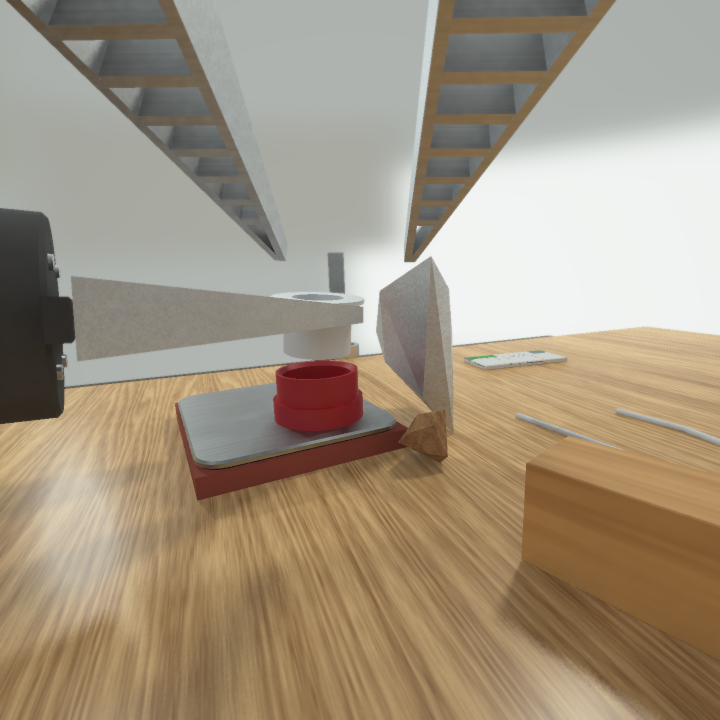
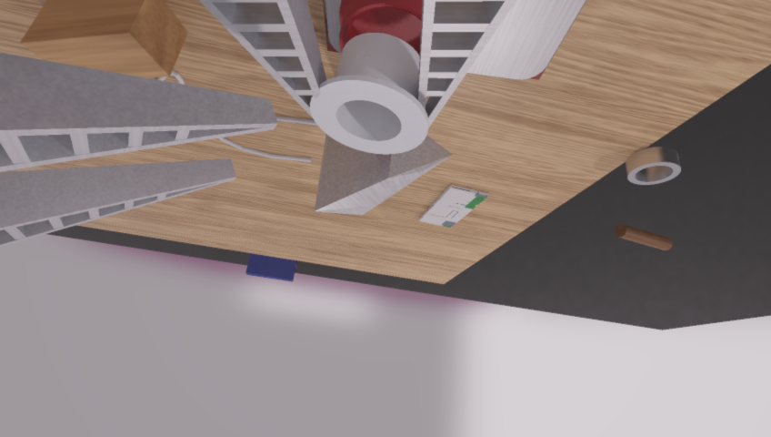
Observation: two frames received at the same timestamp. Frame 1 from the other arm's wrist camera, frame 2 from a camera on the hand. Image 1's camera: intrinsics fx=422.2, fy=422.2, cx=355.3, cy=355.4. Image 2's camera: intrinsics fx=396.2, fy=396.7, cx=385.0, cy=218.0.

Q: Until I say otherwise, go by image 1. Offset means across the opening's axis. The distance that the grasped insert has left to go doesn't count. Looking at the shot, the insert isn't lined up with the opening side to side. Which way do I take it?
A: Left
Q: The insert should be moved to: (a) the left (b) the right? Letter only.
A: a
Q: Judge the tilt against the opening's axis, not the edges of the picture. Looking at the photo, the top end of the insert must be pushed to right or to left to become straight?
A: left
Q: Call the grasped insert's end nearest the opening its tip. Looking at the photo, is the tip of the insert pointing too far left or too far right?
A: It's pointing too far left.
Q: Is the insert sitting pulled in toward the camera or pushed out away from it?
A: Pulled in toward the camera, 1.5 mm.
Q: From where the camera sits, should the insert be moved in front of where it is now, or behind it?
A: behind
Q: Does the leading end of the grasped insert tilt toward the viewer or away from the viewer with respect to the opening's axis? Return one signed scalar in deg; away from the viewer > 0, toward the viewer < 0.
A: 3
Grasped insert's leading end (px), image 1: [317, 351]
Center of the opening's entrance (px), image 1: [316, 369]
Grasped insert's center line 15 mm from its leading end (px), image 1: [317, 320]
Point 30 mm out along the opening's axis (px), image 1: [313, 307]
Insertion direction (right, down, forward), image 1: [0.04, 0.98, 0.20]
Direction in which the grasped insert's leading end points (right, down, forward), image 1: [-0.03, 0.97, 0.25]
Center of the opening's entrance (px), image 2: [389, 48]
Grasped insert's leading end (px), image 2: [382, 66]
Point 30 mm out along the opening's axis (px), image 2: [380, 110]
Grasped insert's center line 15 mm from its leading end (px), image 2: [374, 98]
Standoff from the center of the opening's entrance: 9.2 mm
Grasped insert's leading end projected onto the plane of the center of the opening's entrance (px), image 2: [384, 48]
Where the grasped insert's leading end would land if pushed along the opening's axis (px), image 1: [318, 369]
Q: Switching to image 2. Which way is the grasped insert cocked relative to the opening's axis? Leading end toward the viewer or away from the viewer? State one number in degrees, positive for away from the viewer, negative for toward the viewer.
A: -2
